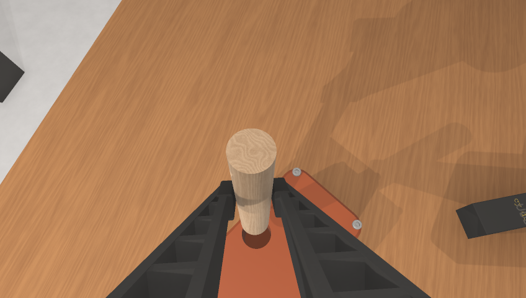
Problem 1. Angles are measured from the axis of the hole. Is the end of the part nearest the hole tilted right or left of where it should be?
left

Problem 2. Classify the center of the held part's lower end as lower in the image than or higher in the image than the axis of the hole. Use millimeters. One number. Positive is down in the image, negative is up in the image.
-4.4

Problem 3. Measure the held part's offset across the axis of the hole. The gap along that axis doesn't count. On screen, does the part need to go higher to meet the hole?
No

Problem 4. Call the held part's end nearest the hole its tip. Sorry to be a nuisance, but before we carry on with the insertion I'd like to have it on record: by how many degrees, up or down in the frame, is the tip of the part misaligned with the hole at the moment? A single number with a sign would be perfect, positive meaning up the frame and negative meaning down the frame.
-3.2°
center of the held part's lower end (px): (254, 220)
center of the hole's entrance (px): (256, 233)
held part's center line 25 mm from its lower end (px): (254, 209)
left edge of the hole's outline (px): (241, 233)
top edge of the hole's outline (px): (256, 218)
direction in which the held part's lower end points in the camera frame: [-0.01, 0.45, 0.89]
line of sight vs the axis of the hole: 8.7°

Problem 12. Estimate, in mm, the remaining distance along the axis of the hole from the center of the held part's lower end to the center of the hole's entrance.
Unclear when looking along the axis: roughly 14 to 36 mm. A side view would help.
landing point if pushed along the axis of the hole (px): (256, 226)
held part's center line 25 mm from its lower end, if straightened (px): (252, 211)
